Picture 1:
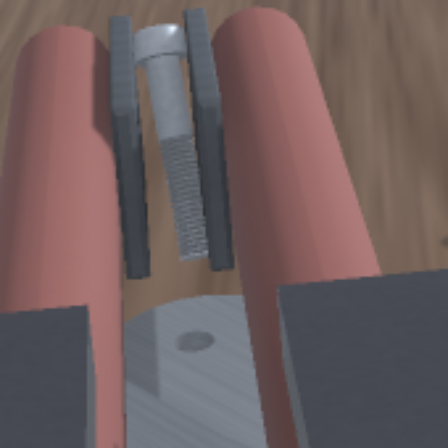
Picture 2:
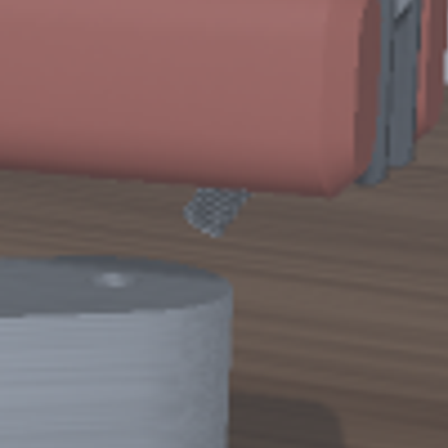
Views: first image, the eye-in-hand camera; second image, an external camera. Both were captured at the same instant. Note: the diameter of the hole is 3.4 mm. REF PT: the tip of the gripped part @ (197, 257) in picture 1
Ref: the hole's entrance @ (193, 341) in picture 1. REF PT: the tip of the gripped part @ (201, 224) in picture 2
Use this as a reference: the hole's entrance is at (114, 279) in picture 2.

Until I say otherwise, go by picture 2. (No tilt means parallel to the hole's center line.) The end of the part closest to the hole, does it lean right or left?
It leans left.

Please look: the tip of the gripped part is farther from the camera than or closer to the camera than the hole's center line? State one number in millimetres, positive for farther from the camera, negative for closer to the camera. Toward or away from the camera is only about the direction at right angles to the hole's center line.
-2.7

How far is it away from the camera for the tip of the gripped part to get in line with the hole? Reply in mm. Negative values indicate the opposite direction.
2.7
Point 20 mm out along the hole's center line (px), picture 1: (171, 102)
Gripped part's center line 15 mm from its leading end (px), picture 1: (164, 78)
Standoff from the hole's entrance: 4.3 mm
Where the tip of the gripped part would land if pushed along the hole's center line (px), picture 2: (198, 292)
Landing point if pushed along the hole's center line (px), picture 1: (202, 306)

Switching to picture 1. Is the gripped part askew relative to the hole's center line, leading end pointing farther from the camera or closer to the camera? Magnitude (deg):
Closer, 32°

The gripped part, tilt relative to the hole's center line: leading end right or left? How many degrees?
Right, 5°

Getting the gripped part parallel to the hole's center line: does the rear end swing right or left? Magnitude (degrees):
Right, 5°
